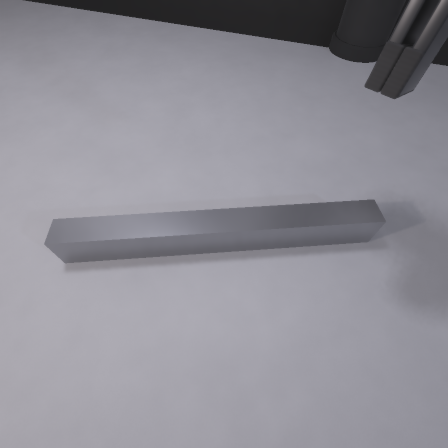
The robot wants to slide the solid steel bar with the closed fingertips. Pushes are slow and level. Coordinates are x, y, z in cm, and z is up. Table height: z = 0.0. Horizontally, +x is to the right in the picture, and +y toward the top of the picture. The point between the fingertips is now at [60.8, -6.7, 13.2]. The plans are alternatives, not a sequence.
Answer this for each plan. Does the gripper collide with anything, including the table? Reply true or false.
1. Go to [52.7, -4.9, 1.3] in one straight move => true
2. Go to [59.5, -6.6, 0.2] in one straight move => true
